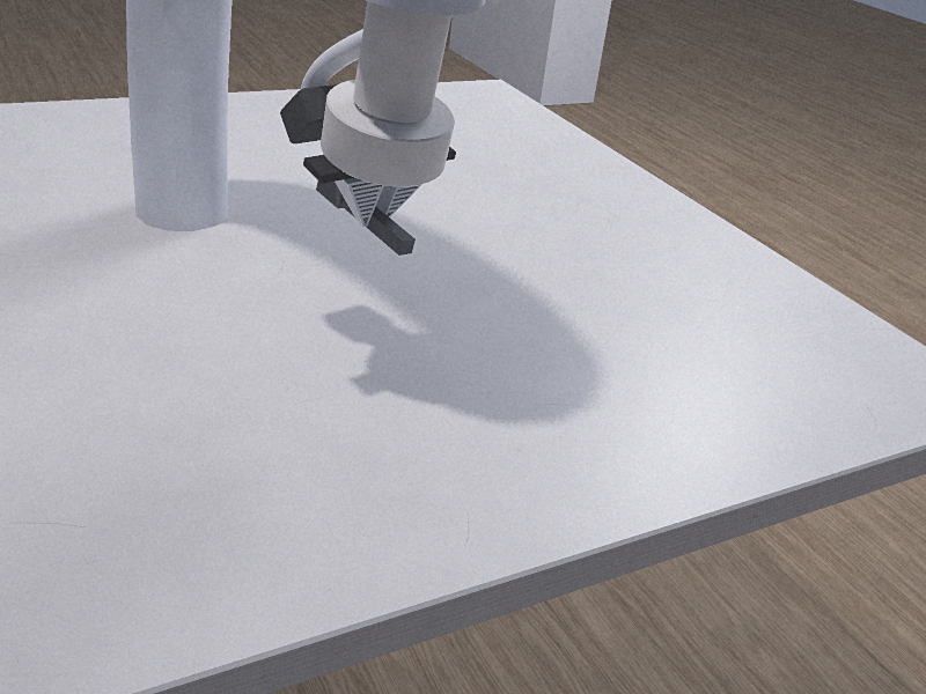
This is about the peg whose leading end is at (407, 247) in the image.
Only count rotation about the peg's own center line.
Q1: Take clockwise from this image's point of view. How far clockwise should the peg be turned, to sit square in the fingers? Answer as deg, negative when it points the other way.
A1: -5

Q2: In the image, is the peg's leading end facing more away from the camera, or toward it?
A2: Toward
